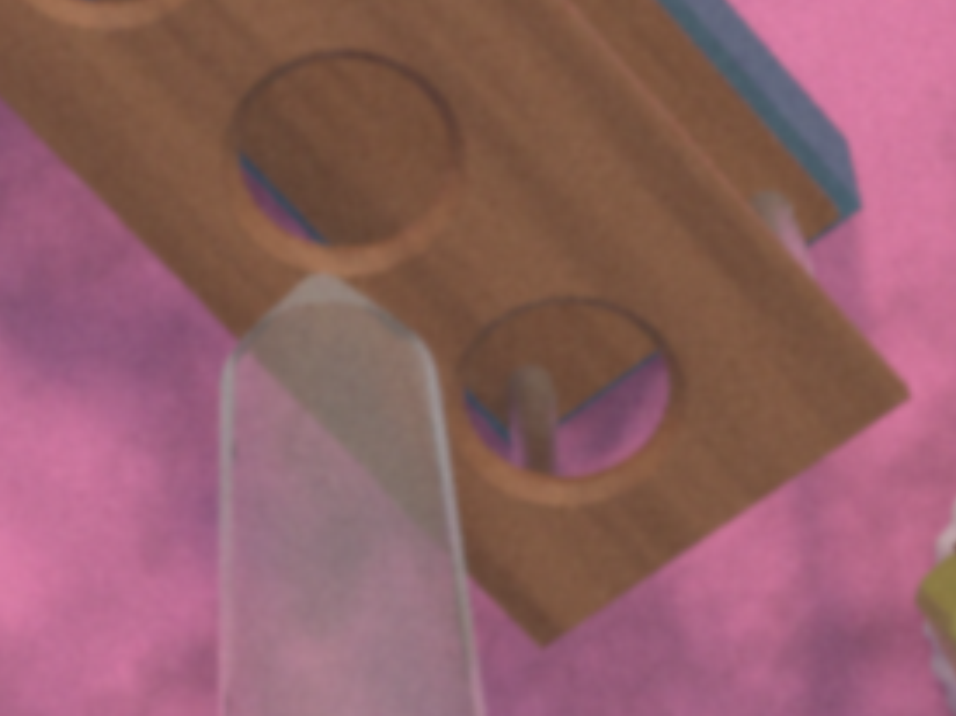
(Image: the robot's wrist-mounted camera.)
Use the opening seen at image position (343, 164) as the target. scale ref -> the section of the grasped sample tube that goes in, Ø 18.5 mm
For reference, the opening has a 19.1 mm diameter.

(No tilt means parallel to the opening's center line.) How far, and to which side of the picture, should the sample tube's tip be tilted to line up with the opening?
4° to the right
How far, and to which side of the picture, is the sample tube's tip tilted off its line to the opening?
4° to the left
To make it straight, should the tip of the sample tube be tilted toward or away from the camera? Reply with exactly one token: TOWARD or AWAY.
AWAY
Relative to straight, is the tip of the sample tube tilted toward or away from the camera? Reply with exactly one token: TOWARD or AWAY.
TOWARD
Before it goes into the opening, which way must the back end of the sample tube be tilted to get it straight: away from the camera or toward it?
The back end must be tilted 4° toward the camera.
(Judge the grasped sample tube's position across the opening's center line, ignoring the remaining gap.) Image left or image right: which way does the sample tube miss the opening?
Image left
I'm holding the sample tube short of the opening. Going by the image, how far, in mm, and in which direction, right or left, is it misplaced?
1 mm, left
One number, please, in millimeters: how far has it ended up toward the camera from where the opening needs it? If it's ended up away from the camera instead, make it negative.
-11 mm
